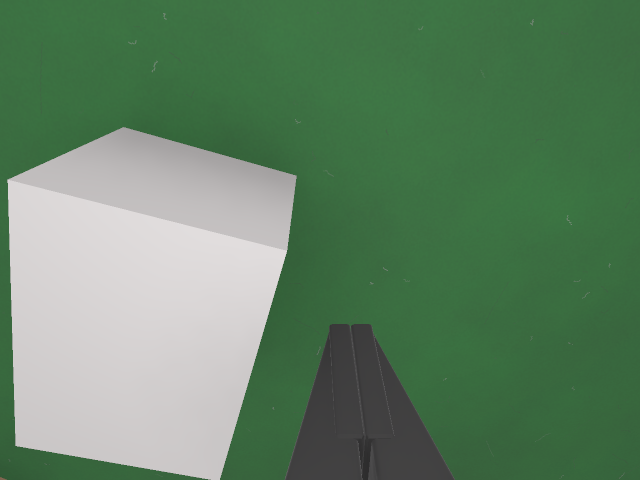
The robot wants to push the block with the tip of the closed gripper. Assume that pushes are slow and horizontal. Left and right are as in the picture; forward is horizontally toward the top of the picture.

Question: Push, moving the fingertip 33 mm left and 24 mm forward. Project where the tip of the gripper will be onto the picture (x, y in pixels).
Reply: (218, 276)

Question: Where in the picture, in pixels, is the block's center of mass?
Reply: (169, 297)

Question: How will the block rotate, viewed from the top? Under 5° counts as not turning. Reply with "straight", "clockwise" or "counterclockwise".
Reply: counterclockwise

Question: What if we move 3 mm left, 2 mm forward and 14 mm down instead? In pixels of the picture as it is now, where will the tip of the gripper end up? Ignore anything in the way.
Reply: (337, 314)
